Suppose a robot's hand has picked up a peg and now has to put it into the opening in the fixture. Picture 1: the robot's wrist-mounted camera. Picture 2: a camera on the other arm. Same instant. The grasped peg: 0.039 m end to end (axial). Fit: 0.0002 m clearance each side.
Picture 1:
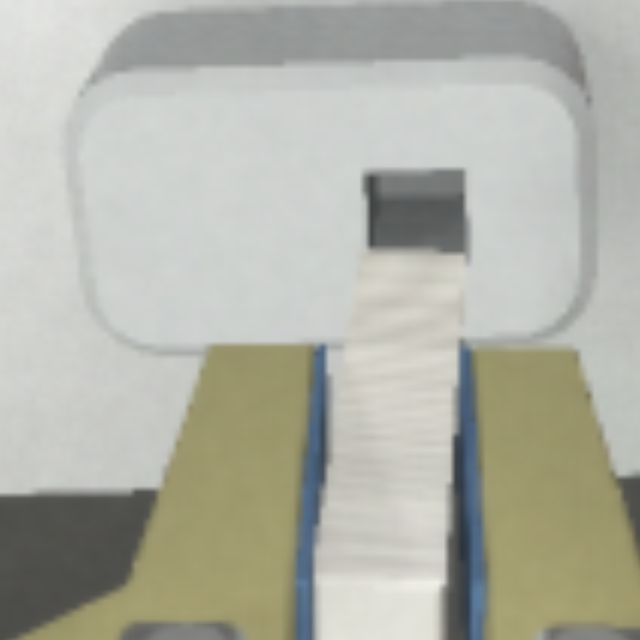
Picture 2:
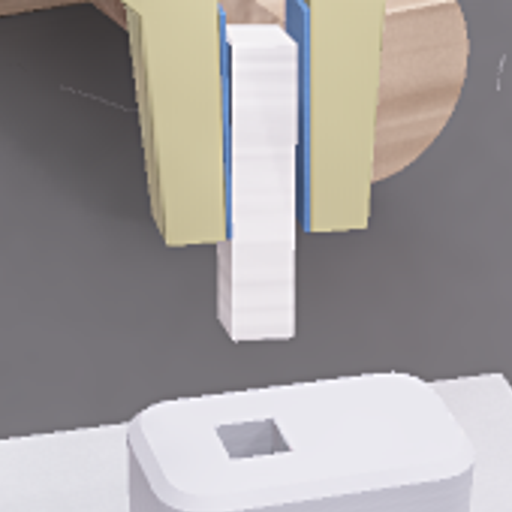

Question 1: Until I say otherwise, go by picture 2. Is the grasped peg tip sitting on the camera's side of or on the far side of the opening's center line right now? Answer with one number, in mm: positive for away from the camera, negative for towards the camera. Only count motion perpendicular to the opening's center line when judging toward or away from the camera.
-1

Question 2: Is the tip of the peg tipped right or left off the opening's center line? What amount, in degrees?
Right, 0.6°

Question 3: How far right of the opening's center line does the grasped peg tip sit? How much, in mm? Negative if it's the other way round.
0

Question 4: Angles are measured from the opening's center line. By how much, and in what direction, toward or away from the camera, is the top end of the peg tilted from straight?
9.5° away from the camera

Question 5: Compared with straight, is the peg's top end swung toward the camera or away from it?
The top end is swung away from the camera.

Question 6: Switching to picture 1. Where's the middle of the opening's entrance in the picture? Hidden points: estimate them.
x=417, y=218

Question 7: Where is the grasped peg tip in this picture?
x=412, y=292

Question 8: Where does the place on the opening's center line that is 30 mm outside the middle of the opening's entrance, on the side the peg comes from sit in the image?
x=409, y=365

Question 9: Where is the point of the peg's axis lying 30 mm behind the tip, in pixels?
x=387, y=536

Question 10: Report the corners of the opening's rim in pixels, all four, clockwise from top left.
x=365, y=173, x=464, y=170, x=468, y=262, x=370, y=265

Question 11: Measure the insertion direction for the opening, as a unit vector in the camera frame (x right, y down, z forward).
[0.00, -0.44, 0.90]

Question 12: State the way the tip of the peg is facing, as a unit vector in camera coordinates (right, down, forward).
[0.04, -0.58, 0.81]

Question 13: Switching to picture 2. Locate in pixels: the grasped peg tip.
x=255, y=329

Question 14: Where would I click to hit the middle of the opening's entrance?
x=252, y=437

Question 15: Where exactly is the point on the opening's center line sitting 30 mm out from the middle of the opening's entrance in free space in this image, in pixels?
x=255, y=247

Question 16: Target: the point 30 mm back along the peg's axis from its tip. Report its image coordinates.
x=256, y=107

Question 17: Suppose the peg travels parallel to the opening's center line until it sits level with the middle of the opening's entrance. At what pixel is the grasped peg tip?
x=253, y=440

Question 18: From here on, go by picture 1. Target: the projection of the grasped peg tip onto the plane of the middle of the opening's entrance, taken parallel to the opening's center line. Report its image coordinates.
x=416, y=211
